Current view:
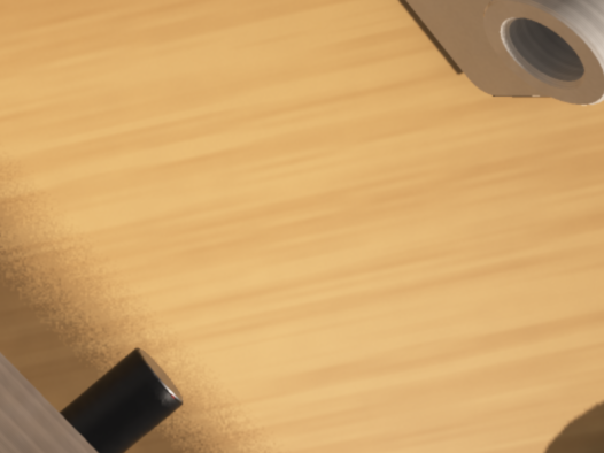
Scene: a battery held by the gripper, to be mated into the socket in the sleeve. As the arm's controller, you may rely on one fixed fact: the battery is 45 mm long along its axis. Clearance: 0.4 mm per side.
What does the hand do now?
It's lined up and straight, so slide it straight in.
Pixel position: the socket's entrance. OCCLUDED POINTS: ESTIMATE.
x=540, y=53
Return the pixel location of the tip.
x=161, y=374
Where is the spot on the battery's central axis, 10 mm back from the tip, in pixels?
x=110, y=416
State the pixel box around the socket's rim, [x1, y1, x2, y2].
[505, 21, 579, 85]
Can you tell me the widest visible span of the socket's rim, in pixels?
88
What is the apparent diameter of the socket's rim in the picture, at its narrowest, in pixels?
43
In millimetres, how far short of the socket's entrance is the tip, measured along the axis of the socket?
67.8 mm
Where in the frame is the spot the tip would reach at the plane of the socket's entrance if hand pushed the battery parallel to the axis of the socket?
x=539, y=53
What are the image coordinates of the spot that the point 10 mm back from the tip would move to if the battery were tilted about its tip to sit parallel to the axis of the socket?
x=110, y=417
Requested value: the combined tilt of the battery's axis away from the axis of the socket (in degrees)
1
